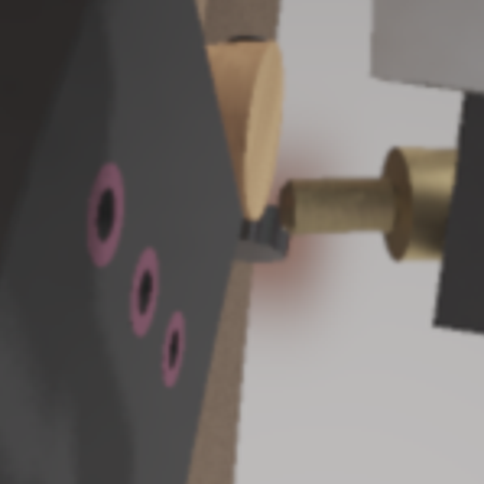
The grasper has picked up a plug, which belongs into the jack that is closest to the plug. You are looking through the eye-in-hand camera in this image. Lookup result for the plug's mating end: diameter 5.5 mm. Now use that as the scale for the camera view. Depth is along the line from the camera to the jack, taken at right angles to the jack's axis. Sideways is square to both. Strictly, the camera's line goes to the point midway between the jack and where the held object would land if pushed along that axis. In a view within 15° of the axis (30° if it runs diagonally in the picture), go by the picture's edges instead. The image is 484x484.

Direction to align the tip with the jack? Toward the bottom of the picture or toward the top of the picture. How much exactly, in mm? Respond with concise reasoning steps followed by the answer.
Tip at (281, 207), jack at (105, 215)
Gap along the axis ≈ 18.5 mm
Pushed straight in, it lands at (94, 193)
Its miss has a component of 21.4 px toward the top of the picture
Scale that way ≈ 9.73 px/mm
Offset = 21.4 / 9.73 = 2.2 mm
Answer: down, 2.2 mm

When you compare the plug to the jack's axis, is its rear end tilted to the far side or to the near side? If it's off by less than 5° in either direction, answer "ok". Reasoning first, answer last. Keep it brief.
If it were straight, the plug would be seen about 82° from end-on
It's seen about 100° from end-on
Its rear end leans 100 - 82 = 18° to the far side, so its tip points to the near side
Answer: far side

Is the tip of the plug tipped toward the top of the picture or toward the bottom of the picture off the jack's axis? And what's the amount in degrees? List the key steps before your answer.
Tip at (281, 207)
10 mm back along its center line: (385, 204)
If it were straight, that would be at (387, 221)
The difference has a component of 16.6 px toward the top of the picture
At about 10.22 px/mm, that's 16.6 / 10.22 = 1.6 mm
Its rear end leans asin(1.6 / 10) = 9° that way, so its tip points toward the bottom of the picture
Answer: down, 9°

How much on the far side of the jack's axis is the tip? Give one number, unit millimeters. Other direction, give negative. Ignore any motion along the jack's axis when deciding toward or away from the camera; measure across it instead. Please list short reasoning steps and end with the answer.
Tip at (281, 207), jack at (105, 215)
Gap along the axis ≈ 18.5 mm
Pushed straight in, it lands at (94, 193)
Its miss has a component of 13.5 px to the near side
Scale that way ≈ 3.29 px/mm
Offset = 13.5 / 3.29 = 4.1 mm
Answer: -4.1

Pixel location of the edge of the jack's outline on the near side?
(96, 214)

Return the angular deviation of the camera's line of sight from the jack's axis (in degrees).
71°

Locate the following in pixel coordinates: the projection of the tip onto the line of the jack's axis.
(284, 230)
